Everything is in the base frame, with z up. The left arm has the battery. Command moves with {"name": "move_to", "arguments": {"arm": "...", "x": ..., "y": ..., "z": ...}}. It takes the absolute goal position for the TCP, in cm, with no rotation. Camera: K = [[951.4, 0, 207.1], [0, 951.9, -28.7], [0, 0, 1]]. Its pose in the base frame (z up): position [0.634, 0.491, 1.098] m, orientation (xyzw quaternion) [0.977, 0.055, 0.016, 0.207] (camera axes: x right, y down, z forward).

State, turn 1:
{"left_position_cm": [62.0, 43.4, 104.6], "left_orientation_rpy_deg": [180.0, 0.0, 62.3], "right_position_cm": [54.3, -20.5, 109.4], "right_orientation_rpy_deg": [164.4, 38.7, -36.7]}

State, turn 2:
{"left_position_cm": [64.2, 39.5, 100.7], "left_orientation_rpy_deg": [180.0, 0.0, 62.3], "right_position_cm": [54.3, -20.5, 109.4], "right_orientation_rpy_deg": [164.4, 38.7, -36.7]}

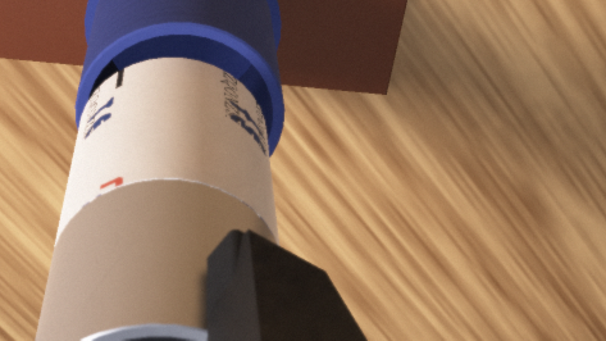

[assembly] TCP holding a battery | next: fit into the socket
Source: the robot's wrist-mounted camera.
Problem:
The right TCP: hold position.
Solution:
{"name": "move_to", "arguments": {"arm": "right", "x": 54.3, "y": -20.5, "z": 109.4}}
